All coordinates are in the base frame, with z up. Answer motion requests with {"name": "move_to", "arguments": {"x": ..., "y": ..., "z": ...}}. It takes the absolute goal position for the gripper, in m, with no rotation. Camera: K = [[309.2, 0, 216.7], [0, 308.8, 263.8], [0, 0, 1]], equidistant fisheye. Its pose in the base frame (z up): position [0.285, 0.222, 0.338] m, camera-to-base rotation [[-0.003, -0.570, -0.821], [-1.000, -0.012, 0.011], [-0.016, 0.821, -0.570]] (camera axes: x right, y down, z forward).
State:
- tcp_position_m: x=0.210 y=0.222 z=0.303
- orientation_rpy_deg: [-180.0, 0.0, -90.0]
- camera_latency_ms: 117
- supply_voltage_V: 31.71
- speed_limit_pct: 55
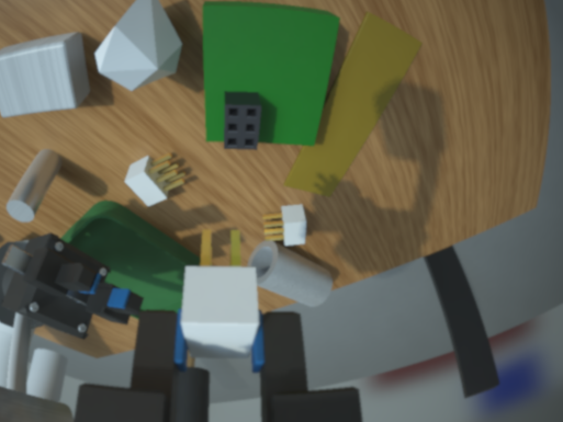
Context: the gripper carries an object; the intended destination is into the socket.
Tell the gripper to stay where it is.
{"name": "move_to", "arguments": {"x": 0.210, "y": 0.222, "z": 0.303}}
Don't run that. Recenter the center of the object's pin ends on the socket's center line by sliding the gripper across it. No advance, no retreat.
{"name": "move_to", "arguments": {"x": 0.213, "y": 0.213, "z": 0.303}}
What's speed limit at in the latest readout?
55%
